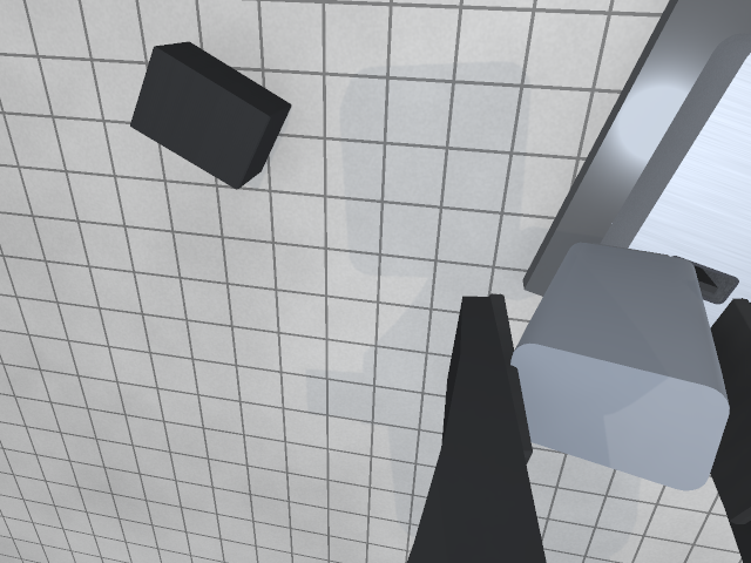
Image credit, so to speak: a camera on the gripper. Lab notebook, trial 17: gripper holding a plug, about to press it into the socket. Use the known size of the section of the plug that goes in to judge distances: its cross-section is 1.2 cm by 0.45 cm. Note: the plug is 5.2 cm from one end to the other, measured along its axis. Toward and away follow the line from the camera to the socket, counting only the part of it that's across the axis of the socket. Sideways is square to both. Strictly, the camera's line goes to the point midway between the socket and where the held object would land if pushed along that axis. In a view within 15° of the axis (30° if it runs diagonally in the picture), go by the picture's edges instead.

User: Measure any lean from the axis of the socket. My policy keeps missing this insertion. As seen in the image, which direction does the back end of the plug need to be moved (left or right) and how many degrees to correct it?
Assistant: Right, 7 degrees

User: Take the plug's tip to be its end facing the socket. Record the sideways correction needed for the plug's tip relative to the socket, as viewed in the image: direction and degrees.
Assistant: Left, 7°

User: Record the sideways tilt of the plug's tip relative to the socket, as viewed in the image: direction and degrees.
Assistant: Right, 7°

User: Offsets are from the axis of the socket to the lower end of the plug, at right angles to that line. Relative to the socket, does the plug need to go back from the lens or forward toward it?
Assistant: Back from the lens, 16.2 mm.

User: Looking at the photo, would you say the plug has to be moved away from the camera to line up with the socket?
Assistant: Yes

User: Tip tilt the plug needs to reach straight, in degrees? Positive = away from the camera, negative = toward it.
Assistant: -17°

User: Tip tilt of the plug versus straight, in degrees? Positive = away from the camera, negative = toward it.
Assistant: +17°

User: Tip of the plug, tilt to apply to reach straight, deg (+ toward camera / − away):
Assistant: 17°

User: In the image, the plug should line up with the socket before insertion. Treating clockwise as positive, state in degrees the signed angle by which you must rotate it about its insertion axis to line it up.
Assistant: +17°

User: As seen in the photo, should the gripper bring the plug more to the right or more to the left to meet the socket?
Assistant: It should bring it more to the right.

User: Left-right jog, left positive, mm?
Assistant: -7.6 mm
